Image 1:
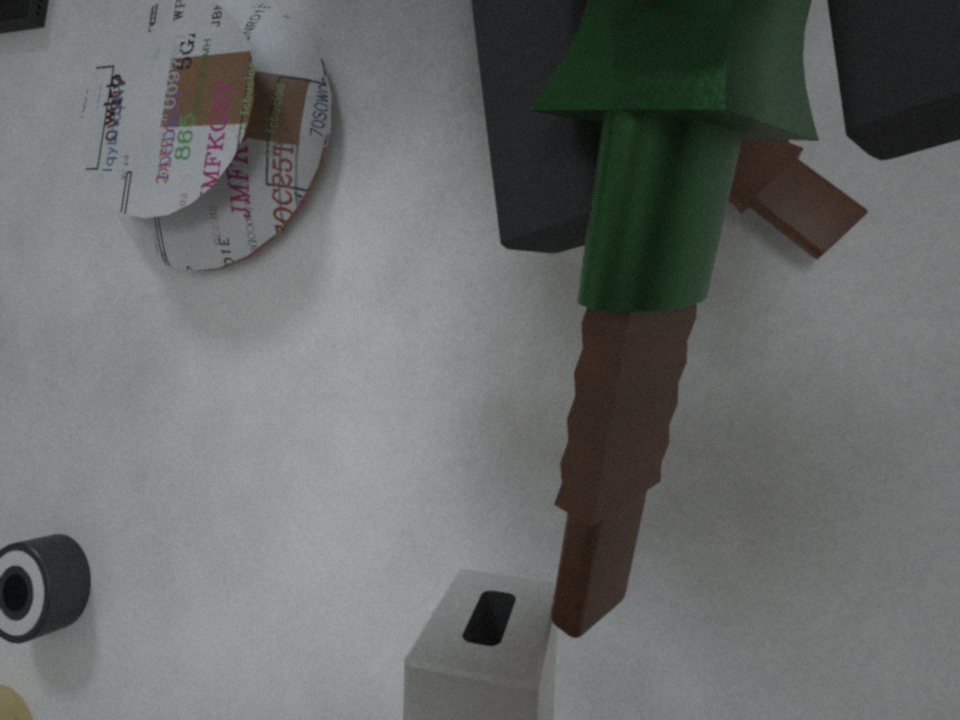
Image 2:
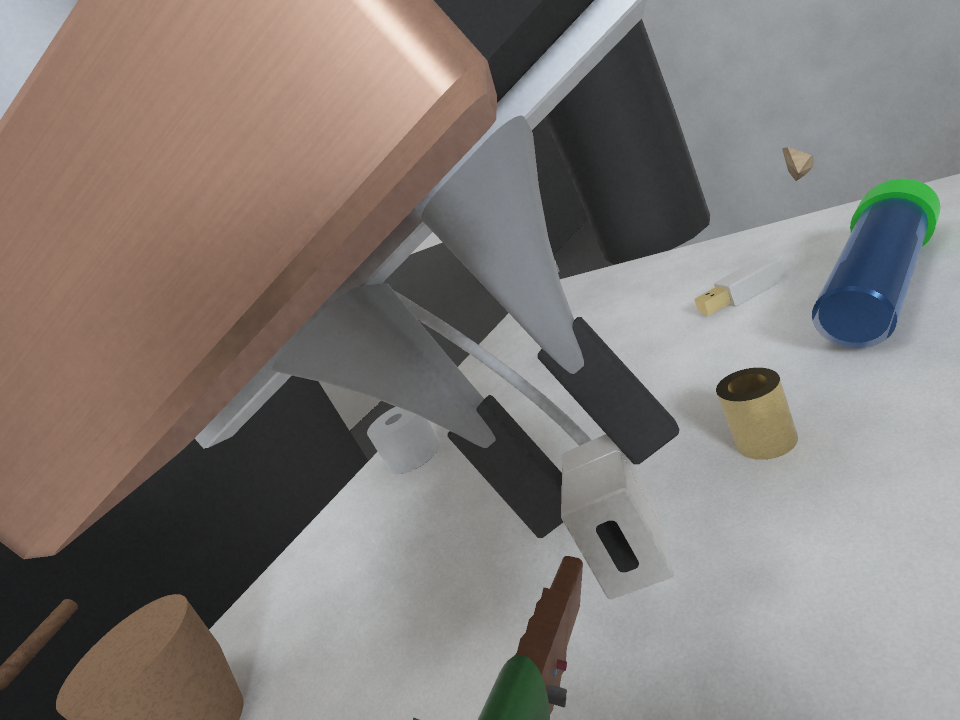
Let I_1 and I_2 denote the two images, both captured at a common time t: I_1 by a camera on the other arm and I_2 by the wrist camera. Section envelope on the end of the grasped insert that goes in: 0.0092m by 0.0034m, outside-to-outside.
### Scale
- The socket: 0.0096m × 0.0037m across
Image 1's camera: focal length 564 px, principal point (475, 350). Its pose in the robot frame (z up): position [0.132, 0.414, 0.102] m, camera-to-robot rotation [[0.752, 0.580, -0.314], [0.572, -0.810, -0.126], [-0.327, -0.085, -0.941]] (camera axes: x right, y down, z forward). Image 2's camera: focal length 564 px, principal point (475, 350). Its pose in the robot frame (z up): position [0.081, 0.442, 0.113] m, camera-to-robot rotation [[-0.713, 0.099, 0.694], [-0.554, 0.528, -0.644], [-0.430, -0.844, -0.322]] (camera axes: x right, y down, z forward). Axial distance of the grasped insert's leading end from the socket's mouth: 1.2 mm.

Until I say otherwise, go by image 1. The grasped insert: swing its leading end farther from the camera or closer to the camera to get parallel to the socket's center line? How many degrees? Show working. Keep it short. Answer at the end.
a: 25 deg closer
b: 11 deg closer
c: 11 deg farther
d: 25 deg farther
If it were straight, the grasped insert would be seen about 61° from end-on
It's seen about 50° from end-on
Its back end leans 61 - 50 = 11° closer to the camera, so its leading end points farther from the camera
=> b
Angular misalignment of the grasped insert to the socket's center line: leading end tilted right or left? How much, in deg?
Left, 5 deg
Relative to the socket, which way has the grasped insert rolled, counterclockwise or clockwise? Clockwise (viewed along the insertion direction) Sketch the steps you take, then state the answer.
Across its leading end, its midline runs from (575, 599) to (602, 618)
Matched to the socket, that would run from (572, 604) to (605, 612)
So it's rolled about 31° clockwise
=> Clockwise
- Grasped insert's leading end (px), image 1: (588, 608)
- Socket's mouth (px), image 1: (490, 615)
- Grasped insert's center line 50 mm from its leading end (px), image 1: (695, 36)
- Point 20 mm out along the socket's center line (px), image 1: (497, 415)
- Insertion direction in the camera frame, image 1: [-0.03, 0.99, 0.10]
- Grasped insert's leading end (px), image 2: (571, 581)
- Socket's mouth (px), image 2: (617, 546)
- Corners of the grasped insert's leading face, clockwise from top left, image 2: (563, 554), (583, 558), (579, 608), (560, 603)
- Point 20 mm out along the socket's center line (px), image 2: (630, 638)
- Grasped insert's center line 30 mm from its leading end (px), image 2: (522, 714)
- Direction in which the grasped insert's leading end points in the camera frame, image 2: [0.35, -0.13, 0.93]
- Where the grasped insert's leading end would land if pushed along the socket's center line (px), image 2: (571, 577)
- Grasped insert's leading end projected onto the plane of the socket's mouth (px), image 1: (588, 619)
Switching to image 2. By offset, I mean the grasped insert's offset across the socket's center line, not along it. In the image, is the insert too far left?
Yes
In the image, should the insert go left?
No
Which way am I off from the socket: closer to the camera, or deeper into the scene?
Deeper into the scene.
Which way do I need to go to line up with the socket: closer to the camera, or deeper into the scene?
Closer to the camera.
